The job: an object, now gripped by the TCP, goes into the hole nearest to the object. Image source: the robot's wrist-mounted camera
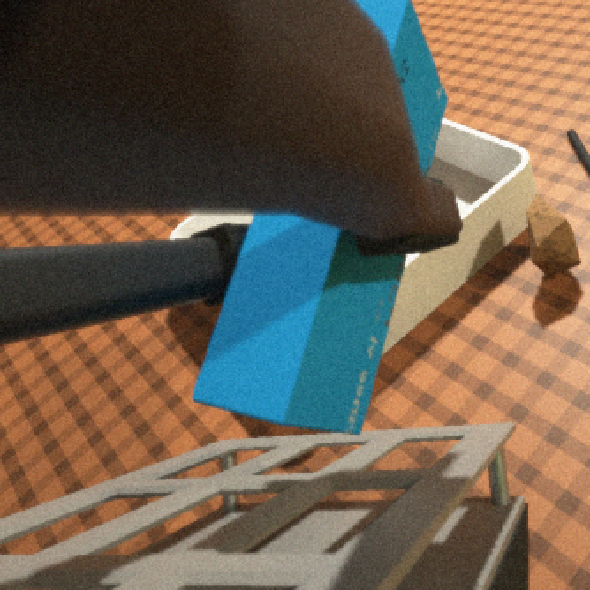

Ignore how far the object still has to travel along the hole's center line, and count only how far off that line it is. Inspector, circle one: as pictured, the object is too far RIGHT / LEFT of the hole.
Left
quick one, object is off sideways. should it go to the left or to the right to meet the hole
to the right
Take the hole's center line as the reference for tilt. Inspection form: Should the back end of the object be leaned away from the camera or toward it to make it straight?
The back end should be leaned 5° toward the camera.
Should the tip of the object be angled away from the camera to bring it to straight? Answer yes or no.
yes
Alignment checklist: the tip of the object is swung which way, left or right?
left
